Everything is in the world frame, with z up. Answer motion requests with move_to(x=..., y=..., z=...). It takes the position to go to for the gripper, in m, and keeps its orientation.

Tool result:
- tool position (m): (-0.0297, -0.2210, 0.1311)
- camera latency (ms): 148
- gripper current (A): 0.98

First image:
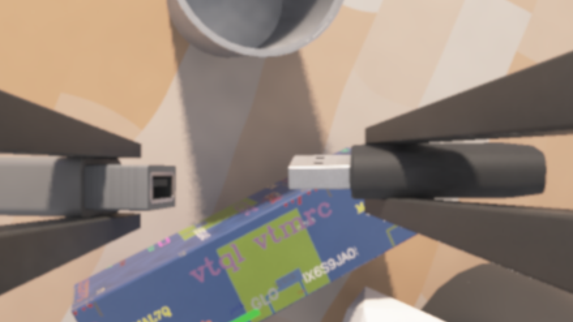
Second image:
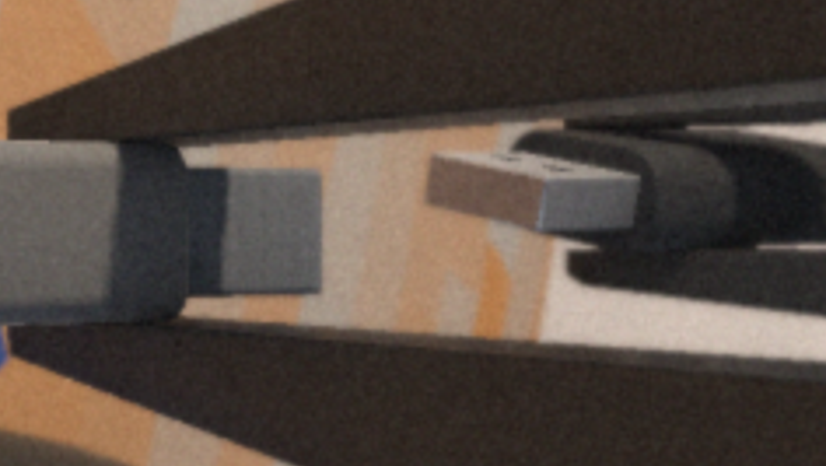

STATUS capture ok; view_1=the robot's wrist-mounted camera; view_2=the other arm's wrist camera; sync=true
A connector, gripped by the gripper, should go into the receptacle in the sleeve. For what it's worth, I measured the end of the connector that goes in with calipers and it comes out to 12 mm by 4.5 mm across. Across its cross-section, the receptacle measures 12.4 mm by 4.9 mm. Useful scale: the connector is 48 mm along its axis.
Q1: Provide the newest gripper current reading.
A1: 0.98 A
